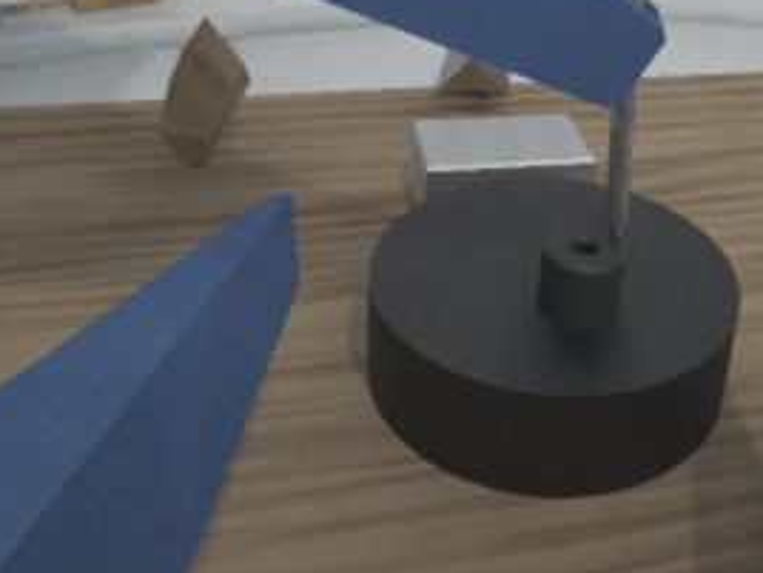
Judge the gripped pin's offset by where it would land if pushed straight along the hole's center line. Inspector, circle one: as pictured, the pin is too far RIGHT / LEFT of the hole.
Right
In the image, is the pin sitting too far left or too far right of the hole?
Right
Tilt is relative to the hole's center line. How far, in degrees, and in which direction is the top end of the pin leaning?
2° to the left
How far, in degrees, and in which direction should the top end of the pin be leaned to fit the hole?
2° to the right
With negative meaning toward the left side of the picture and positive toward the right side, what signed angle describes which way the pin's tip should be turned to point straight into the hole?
-2°
